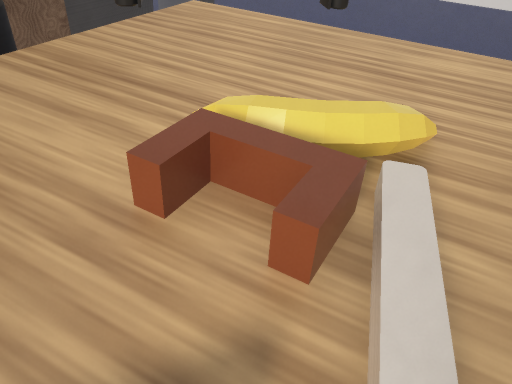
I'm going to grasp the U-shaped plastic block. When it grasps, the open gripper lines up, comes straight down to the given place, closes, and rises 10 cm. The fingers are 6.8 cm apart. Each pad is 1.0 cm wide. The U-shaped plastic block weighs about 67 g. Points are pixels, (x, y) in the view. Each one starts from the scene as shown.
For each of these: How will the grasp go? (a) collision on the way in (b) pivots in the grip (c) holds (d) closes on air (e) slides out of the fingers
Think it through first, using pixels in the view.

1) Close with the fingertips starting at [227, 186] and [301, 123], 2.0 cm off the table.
Way in: a finger hits the banana at [305, 112].
Answer: a

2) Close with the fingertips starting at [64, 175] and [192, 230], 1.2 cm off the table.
Way in: clear.
Between the pads: nothing. They close 0.5 cm to the side of it.
Answer: d

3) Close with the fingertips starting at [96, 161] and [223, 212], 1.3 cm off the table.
Way in: clear.
The fingers overlap it by 1.4 cm from their tips.
Width at the pads: 1.6 cm
Once gripped, the pads press on it head-on.
Weight: about 67 g
Center of mass: [253, 177], 4.5 cm horizontally from the middle of where it's gripped
The pads can hold that.
Answer: c
